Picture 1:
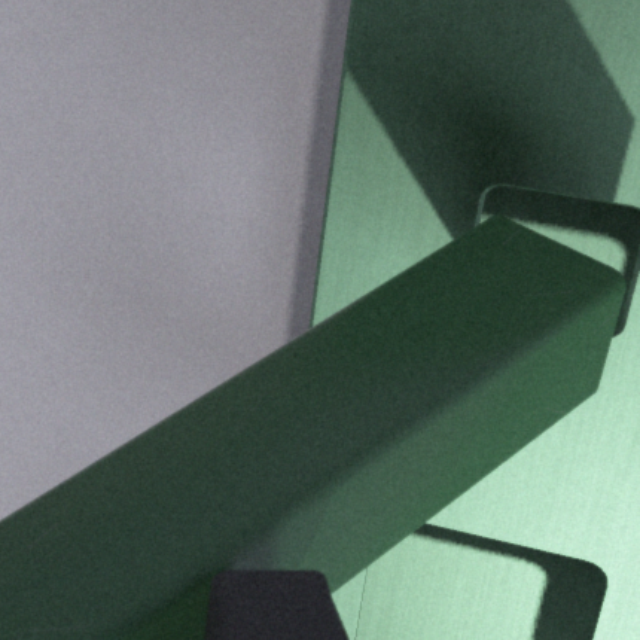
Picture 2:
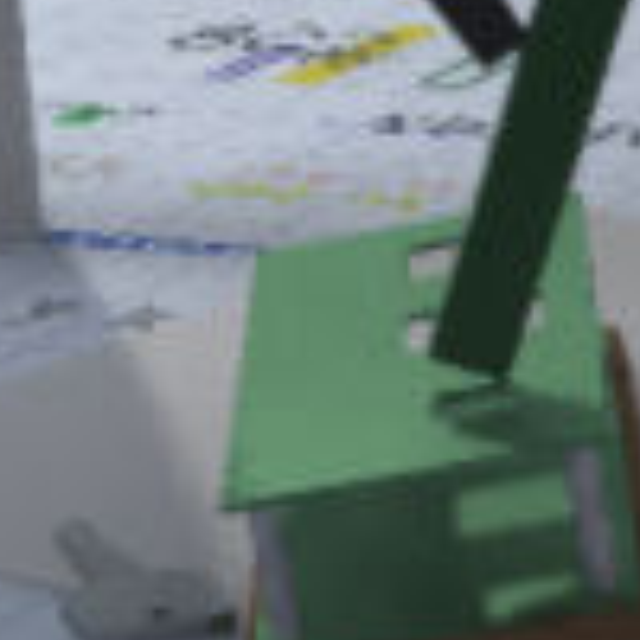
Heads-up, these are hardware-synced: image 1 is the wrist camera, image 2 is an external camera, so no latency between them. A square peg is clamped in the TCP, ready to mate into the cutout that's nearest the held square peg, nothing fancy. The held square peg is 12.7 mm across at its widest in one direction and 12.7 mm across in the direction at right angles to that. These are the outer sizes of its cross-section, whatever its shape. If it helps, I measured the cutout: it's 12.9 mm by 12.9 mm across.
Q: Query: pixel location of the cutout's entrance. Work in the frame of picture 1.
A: (552,262)
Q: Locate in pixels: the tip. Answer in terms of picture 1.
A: (546,301)
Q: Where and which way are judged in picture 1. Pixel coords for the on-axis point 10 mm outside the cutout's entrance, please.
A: (543,326)
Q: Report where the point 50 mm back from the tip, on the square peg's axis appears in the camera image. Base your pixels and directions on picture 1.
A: (130,588)
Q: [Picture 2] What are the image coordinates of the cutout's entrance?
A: (475,399)
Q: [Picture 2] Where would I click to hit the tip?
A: (467,361)
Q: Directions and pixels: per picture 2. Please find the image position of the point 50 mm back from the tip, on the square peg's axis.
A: (567,47)
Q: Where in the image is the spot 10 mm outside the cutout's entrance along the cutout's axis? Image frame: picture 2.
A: (462,337)
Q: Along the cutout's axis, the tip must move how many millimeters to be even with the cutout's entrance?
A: 6.2 mm
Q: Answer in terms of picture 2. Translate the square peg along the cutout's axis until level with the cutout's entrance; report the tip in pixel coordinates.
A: (475,399)
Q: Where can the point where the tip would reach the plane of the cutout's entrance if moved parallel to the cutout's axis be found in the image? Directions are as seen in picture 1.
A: (552,263)
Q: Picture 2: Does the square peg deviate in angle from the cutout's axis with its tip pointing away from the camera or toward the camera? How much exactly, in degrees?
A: Away, 1°
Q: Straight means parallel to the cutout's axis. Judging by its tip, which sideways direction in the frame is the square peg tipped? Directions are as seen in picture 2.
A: Left
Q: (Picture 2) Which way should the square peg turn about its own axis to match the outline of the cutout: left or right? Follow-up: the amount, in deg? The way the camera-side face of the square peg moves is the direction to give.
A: Right, 1°
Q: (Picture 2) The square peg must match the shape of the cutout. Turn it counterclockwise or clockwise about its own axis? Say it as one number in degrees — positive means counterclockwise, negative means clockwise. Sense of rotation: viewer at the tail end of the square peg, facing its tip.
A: 1
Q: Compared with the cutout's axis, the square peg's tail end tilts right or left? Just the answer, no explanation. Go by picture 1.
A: Left
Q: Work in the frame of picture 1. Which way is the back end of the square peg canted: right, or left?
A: It's canted left.
